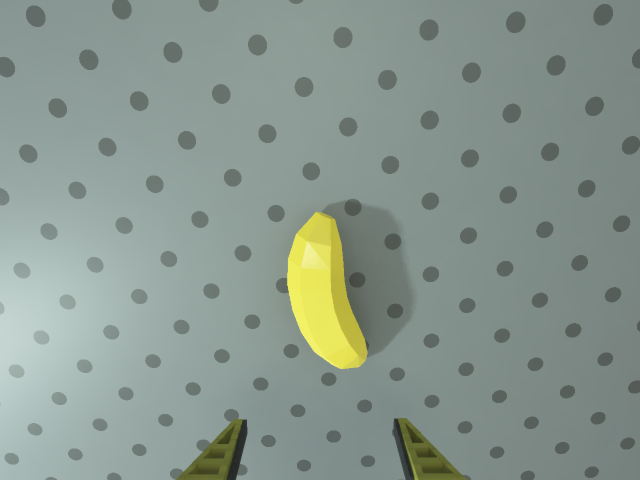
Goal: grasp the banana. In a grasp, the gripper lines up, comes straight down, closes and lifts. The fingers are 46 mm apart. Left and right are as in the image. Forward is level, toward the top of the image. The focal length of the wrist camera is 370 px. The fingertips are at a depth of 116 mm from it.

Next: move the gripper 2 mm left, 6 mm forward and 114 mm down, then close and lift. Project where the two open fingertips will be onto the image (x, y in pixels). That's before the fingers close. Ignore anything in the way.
(278, 281) and (353, 281)

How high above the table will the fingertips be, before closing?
6 mm

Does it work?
Yes.
